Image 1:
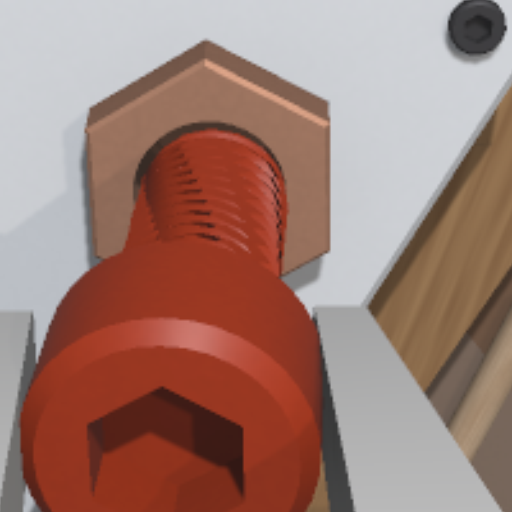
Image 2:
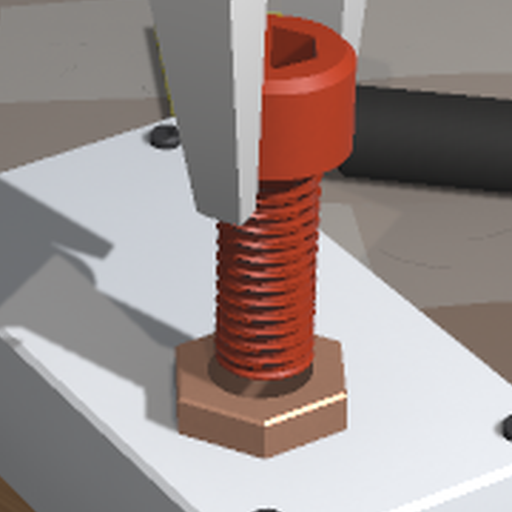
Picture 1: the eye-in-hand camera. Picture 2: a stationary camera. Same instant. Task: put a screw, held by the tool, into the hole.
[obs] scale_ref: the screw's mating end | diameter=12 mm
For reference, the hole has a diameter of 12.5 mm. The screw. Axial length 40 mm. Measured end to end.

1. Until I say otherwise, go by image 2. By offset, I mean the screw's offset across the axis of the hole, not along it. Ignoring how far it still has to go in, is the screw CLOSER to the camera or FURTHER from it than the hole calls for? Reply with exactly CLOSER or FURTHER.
CLOSER
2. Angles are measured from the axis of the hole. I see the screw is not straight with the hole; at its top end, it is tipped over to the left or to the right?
It is tipped to the right.
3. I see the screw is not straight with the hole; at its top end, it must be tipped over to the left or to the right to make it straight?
It must be tipped to the left.
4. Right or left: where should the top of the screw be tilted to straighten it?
left
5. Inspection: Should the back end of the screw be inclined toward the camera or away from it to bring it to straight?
The back end should be inclined 2.7° toward the camera.
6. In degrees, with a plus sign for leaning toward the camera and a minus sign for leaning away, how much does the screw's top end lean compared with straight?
-2.7°
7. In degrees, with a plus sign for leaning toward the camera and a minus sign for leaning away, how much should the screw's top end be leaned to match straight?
+2.7°
